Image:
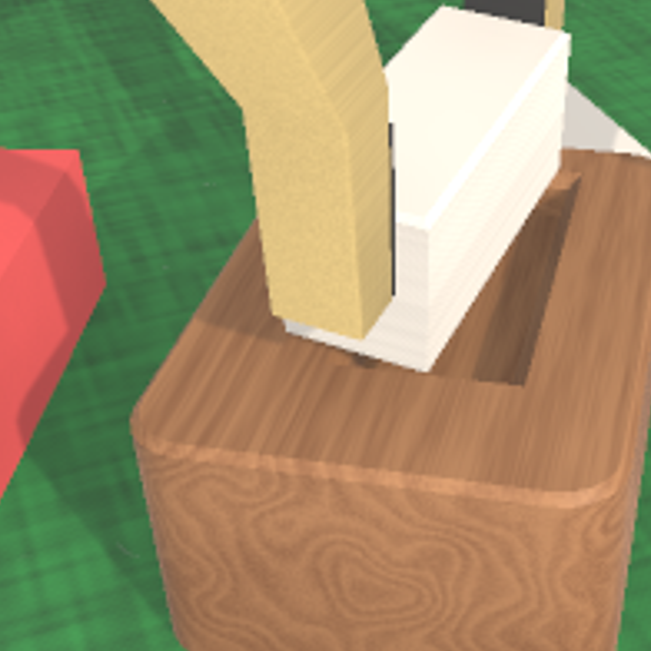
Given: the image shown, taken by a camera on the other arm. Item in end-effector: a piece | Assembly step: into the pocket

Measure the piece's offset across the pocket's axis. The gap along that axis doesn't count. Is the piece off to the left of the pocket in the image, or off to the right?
It's off to the left.
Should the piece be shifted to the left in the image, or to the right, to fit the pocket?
It should be shifted to the right.
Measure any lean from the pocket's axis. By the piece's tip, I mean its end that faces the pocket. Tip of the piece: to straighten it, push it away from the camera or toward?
Toward
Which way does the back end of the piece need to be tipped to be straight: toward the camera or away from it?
The back end needs to be tipped away from the camera.
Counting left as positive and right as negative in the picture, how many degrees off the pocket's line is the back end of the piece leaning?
-2°
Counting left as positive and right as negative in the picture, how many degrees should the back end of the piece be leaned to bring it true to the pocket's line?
2°
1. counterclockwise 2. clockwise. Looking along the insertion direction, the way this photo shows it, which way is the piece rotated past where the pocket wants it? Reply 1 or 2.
2
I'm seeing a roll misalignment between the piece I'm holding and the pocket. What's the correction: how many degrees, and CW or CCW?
11° CCW
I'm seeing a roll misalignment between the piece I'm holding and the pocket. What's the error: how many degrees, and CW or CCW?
11° CW
